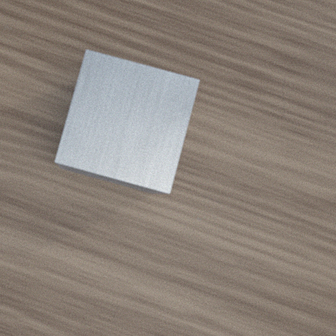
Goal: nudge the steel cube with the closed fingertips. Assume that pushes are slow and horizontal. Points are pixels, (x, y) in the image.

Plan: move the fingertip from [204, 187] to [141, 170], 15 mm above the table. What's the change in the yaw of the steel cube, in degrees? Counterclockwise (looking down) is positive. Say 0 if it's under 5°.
-32
